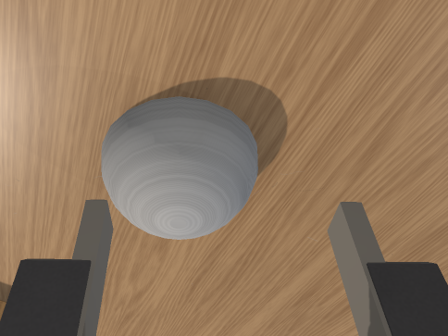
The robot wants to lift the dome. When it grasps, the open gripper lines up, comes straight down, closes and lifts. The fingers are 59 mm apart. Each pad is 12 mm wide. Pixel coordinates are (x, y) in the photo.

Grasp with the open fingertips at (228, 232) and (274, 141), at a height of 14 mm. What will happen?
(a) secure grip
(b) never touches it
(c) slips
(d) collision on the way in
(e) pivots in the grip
c
